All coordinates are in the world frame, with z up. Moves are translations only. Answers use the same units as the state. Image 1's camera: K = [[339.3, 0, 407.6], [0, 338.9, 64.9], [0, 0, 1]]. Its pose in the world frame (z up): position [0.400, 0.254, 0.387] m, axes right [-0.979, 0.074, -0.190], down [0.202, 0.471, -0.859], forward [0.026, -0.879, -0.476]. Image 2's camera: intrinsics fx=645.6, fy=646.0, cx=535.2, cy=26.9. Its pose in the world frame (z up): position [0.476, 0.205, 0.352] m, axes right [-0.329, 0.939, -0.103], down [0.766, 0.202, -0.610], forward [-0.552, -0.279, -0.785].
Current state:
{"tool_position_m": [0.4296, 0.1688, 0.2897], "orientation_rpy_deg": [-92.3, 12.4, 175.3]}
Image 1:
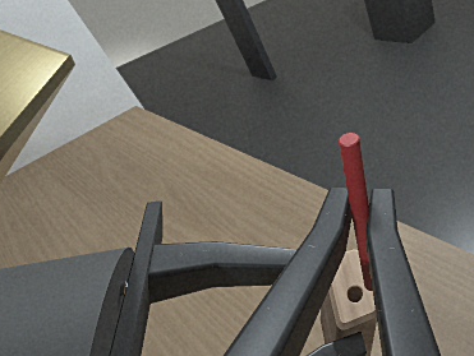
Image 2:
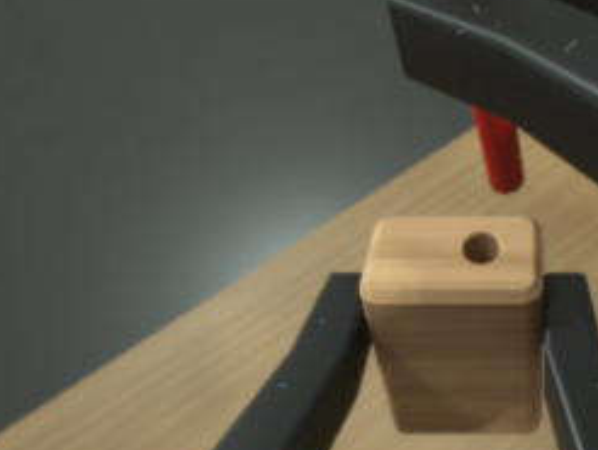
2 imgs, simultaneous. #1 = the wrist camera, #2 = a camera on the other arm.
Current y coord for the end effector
0.1688 m

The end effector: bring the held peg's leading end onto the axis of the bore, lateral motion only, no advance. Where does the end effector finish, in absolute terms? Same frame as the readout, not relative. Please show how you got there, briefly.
Now at [0.4296, 0.1688, 0.2897]
Move by [0.0058, -0.0026, 0.0020]
x: 0.4296 + 0.0058 = 0.4354
y: 0.1688 - 0.0026 = 0.1662
z: 0.2897 + 0.0020 = 0.2917
Answer: [0.4354, 0.1662, 0.2917]

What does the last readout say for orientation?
[-92.3, 12.4, 175.3]
